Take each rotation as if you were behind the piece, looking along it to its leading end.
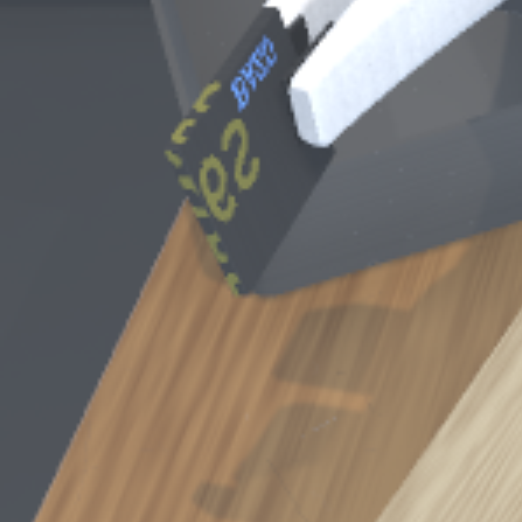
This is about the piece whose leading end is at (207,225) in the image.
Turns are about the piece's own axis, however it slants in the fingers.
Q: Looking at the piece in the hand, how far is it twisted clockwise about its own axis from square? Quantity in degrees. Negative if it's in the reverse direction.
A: 8
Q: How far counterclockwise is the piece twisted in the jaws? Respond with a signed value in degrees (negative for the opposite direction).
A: -8
